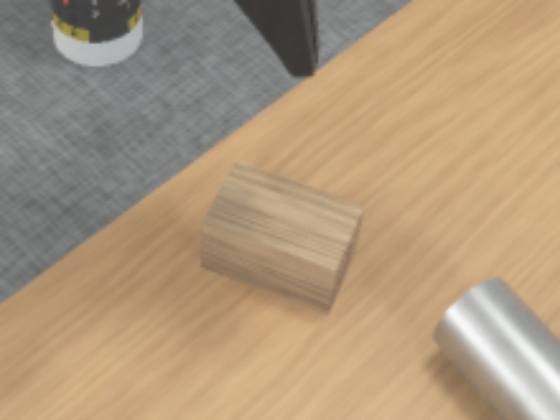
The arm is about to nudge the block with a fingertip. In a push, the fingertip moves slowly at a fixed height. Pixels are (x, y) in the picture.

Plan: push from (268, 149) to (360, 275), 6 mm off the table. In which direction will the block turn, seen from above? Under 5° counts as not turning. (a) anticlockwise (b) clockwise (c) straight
b
